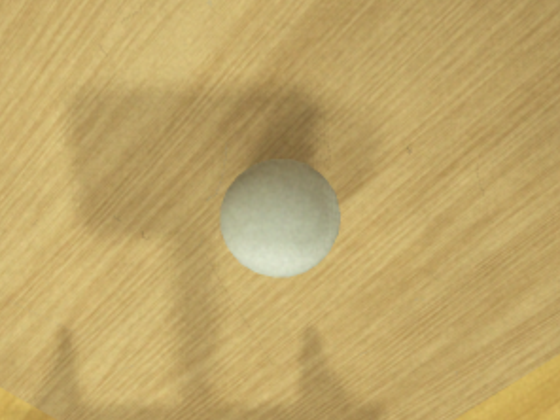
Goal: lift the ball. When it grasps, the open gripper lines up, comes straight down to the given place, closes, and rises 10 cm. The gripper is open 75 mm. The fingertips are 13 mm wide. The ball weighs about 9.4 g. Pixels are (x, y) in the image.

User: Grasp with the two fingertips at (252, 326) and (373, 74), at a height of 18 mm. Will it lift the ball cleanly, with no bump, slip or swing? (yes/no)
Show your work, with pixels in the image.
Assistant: Way in: clear.
The fingers overlap it by 13 mm from their tips.
Width at the pads: 29 mm
Once gripped, the pads press on it about 10° from head-on.
Weight: about 9.4 g
Center of mass: (278, 218), 6 mm horizontally from the middle of where it's gripped
The pads can hold that.
Answer: yes
